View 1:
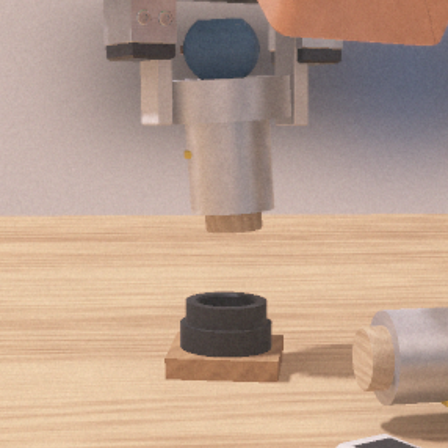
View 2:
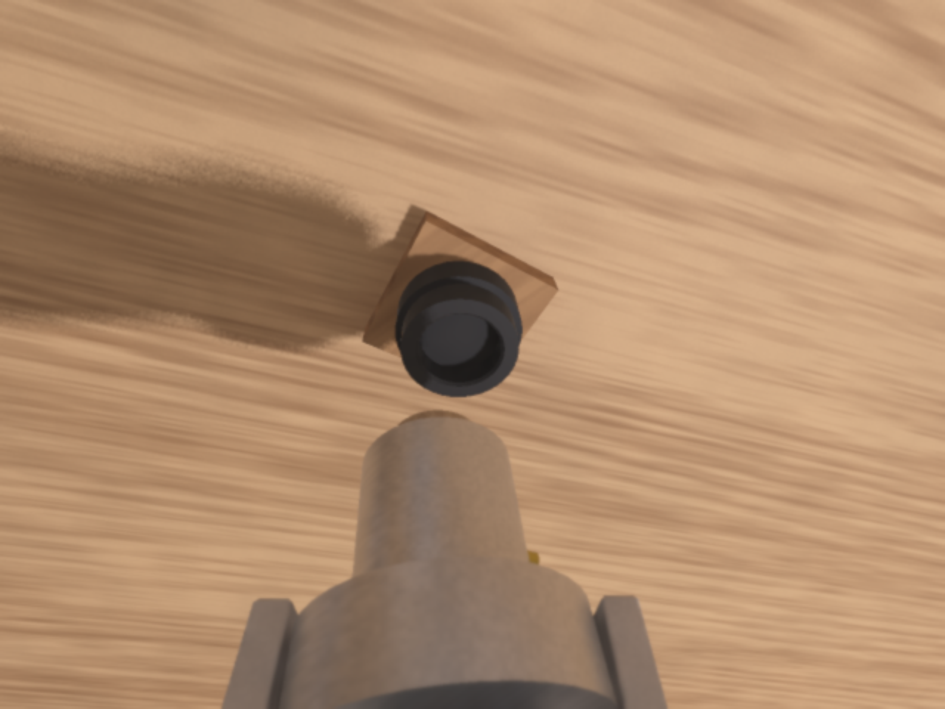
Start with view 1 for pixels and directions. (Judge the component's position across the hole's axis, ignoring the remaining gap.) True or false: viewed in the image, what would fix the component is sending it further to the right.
False
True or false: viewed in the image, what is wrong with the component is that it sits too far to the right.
True
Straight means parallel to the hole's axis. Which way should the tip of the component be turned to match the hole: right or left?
Left
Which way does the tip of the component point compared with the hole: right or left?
Right
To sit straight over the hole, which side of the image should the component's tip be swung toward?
Left
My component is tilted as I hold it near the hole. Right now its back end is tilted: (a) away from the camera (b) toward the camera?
a
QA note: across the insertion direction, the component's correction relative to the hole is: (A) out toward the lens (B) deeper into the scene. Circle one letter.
A
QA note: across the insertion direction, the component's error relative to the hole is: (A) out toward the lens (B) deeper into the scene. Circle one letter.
B
